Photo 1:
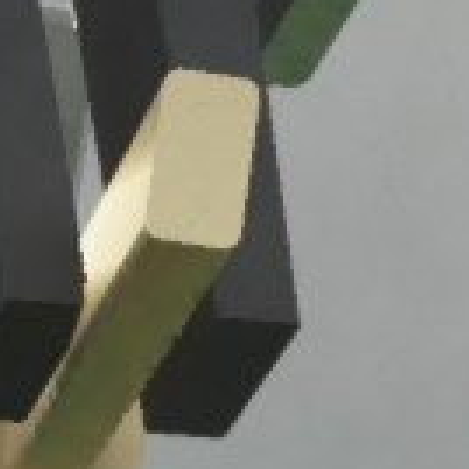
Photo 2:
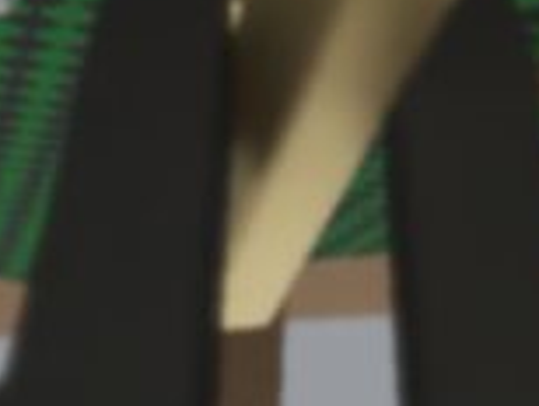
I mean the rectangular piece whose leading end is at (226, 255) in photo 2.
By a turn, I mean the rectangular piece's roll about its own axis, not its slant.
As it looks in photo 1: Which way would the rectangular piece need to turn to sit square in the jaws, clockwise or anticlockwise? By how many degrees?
8.8° anticlockwise

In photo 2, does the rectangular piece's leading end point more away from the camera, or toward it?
away

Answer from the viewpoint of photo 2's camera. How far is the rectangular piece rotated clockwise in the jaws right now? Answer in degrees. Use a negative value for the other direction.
-8.8
